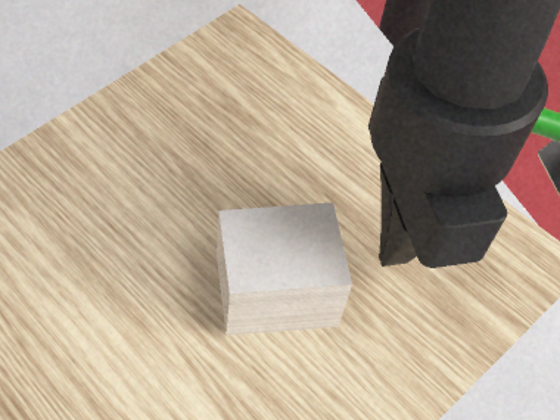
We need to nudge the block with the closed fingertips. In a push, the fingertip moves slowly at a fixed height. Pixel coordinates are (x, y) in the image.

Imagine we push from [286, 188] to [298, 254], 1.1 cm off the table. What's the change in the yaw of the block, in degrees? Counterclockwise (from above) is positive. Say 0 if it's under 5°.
-15
